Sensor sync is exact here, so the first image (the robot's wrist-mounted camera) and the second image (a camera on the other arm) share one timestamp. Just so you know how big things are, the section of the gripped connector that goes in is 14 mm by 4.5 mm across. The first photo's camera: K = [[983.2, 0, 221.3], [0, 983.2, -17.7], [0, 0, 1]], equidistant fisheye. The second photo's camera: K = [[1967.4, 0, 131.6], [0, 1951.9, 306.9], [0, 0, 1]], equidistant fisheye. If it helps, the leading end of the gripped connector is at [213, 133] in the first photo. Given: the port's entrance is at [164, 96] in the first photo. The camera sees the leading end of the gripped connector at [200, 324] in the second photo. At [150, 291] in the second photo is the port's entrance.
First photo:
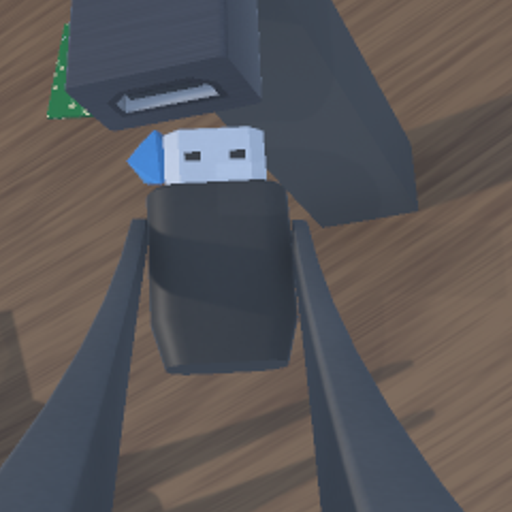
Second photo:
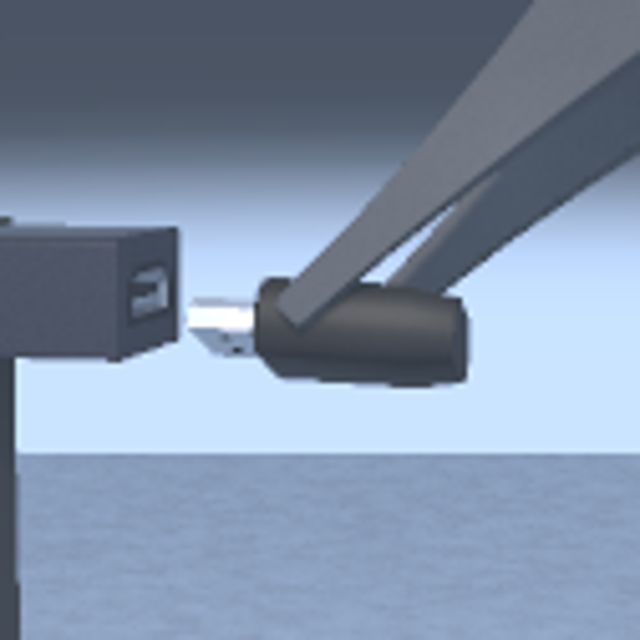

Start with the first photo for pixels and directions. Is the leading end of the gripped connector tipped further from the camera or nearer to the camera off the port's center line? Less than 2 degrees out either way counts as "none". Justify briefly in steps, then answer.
If it were straight, the gripped connector would be seen about 65° from end-on
It's seen about 66° from end-on
Its rear end leans 66 - 65 = 1° further from the camera, so its leading end points nearer to the camera
=> none
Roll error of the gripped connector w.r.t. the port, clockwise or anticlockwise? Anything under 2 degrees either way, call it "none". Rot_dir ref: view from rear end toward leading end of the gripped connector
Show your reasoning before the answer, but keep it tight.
Across its leading end, its midline runs from [163, 135] to [262, 131]
Matched to the port, that would run from [167, 142] to [259, 123]
So it's rolled about 22° clockwise
=> clockwise
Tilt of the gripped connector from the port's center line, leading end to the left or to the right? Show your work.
Leading end at [213, 133]
30 mm back along its center line: [225, 343]
If it were straight, that would be at [217, 342]
The difference has a component of 8.6 px to the right
At about 7.77 px/mm, that's 8.6 / 7.77 = 1.1 mm
Its rear end leans asin(1.1 / 30) = 2° that way, so its leading end points to the left
=> left
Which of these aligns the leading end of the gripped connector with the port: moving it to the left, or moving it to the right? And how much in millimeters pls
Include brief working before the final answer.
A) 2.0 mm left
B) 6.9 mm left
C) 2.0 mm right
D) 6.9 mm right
Leading end at [213, 133], port at [164, 96]
Gap along the axis ≈ 4.9 mm
Pushed straight in, it lands at [212, 102]
Its miss has a component of 48.4 px to the right
Scale that way ≈ 7.04 px/mm
Offset = 48.4 / 7.04 = 6.9 mm
=> B
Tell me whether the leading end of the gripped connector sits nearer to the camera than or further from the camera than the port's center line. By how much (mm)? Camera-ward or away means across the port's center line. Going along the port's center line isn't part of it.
further, 2.1 mm
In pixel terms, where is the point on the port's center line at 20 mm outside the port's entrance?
[163, 230]
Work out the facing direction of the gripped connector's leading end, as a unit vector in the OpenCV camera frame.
[-0.06, -0.84, 0.53]
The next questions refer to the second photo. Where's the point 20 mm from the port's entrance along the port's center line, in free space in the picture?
[306, 294]
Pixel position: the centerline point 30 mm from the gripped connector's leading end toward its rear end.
[435, 339]
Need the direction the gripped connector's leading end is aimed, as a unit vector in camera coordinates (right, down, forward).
[-0.95, -0.06, 0.30]
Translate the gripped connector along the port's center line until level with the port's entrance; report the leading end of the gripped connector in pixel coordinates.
[164, 323]
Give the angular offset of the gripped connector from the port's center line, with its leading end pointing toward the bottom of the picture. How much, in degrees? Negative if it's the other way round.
-2
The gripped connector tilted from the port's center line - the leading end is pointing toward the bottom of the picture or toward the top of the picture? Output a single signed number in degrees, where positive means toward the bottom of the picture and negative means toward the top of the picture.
-2
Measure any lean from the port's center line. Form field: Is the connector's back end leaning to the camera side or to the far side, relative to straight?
The back end leans 2° to the far side.
